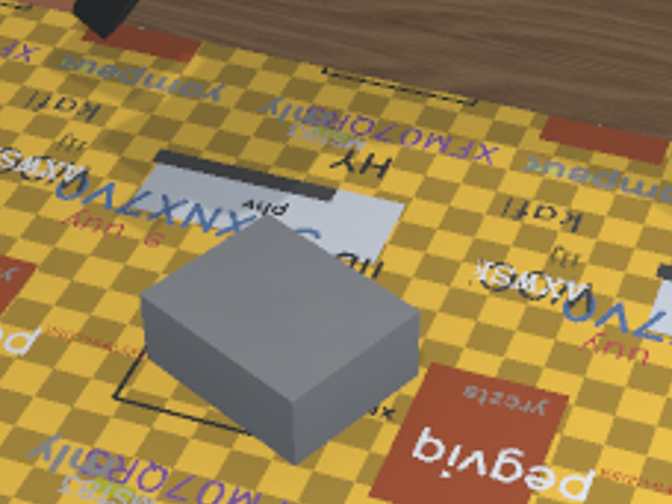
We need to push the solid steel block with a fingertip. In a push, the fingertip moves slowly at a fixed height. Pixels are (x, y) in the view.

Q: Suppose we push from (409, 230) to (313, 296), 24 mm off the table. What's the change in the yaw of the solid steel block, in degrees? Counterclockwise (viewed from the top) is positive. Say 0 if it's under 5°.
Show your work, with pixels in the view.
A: In the view, it goes mostly left.
The center of mass is at (280, 335). Projected to the push's height, it's at (279, 316).
The push's line passes through the center of mass.
Pushing left, through the center of mass, slides it with almost no turn.
Answer: 0
